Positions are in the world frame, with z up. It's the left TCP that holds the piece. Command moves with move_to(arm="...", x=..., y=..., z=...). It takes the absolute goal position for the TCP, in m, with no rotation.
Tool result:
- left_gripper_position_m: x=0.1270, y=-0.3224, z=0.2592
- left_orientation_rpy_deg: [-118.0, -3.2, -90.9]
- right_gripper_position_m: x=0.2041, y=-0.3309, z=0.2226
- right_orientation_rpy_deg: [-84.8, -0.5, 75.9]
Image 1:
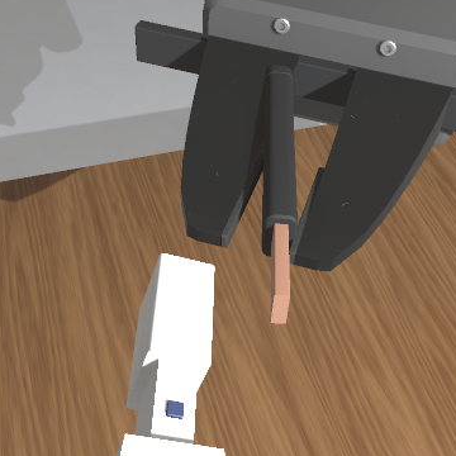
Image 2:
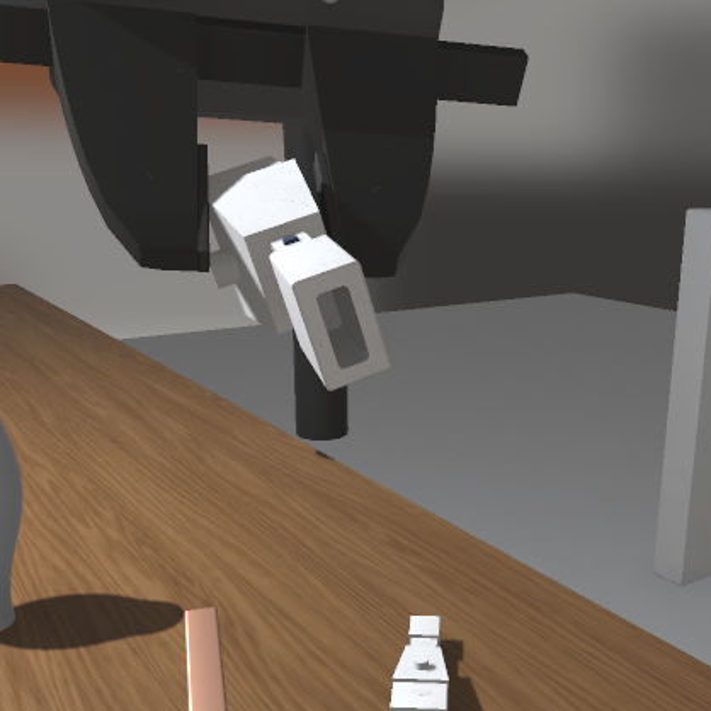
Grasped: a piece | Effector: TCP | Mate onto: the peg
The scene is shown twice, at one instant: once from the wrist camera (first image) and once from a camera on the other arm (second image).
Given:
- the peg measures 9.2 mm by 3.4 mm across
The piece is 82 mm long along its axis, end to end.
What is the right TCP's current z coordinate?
0.2226 m
